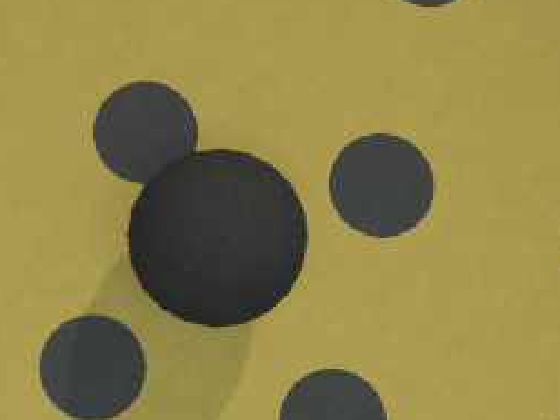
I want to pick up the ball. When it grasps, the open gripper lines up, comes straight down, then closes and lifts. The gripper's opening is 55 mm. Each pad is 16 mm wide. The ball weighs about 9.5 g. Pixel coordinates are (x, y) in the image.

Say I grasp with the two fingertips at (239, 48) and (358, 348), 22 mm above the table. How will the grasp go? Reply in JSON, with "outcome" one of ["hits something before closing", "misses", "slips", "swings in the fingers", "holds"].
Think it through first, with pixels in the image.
Way in: clear.
The fingers overlap it by 8 mm from their tips.
They meet a corner or a slope.
That's too steep for friction to hold.
Answer: {"outcome": "slips"}
